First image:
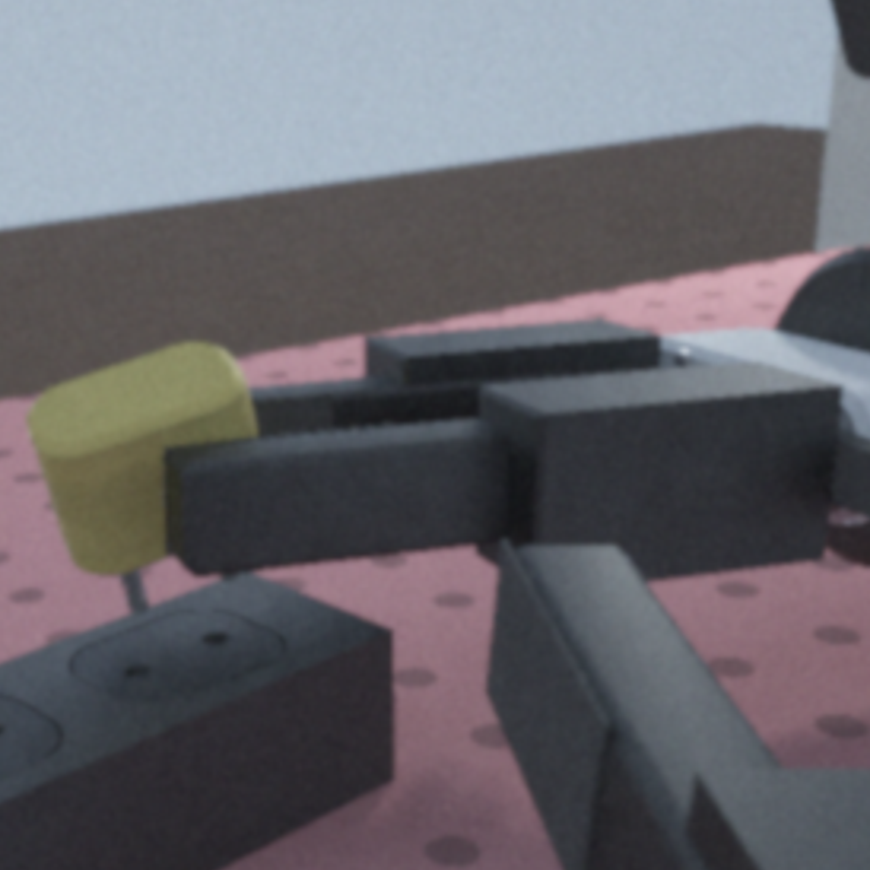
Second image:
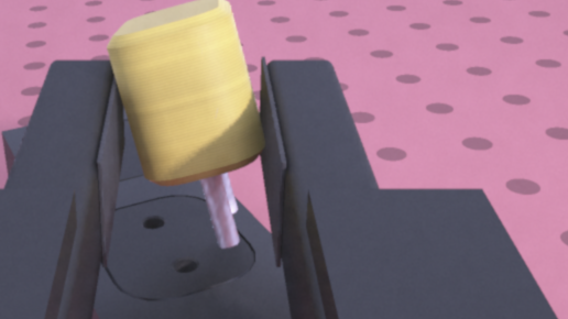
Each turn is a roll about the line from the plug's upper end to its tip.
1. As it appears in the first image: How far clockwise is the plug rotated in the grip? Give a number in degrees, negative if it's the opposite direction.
2.1
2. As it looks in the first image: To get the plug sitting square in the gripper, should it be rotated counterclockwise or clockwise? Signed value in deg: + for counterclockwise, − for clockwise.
2.1
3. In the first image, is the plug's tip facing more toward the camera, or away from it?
away
